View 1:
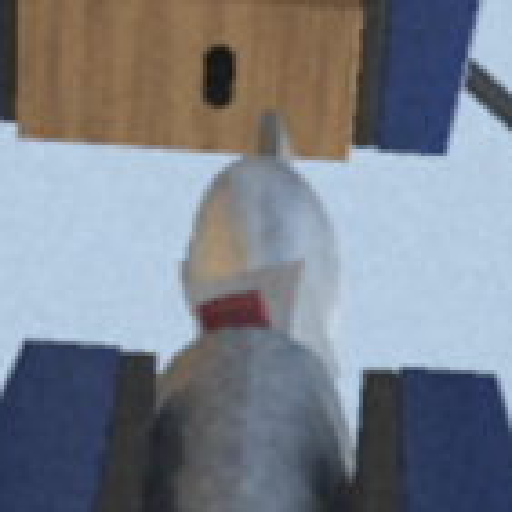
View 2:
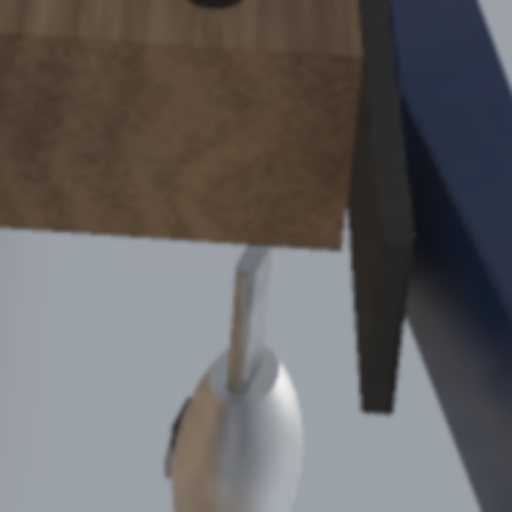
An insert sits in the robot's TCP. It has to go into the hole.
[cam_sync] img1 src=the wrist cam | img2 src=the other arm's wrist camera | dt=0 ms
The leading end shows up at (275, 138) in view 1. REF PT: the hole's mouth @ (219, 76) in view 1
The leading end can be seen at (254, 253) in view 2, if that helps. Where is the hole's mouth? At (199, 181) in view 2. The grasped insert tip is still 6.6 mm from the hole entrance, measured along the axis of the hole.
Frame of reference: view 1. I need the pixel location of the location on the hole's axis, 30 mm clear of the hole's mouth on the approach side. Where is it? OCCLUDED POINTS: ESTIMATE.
(191, 324)

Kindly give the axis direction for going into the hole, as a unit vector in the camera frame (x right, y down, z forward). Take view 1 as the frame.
[0.05, -0.44, 0.90]

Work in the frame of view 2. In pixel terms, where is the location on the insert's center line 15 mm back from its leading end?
(240, 426)

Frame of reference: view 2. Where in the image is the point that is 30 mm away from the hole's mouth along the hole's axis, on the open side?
(176, 500)

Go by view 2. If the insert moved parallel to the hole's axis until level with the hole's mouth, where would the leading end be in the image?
(260, 179)

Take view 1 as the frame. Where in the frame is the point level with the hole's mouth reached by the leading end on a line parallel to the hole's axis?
(279, 89)

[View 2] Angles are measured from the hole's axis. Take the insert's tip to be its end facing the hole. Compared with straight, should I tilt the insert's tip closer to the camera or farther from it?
Closer to the camera.

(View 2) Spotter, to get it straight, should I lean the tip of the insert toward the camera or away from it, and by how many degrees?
Toward the camera, 5°

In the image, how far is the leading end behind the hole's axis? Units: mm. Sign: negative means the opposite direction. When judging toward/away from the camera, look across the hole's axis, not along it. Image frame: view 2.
+0.9

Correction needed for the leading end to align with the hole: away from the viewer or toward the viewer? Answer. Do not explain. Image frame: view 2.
toward

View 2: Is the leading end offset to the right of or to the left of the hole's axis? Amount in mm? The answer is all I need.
4.3 mm right

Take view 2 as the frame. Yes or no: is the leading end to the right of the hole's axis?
yes

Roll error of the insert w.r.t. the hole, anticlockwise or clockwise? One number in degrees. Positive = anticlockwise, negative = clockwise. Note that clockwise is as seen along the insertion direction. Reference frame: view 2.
+19

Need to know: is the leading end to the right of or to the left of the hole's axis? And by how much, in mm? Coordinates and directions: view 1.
4.4 mm right

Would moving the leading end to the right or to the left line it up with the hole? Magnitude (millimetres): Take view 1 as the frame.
4.4 mm left
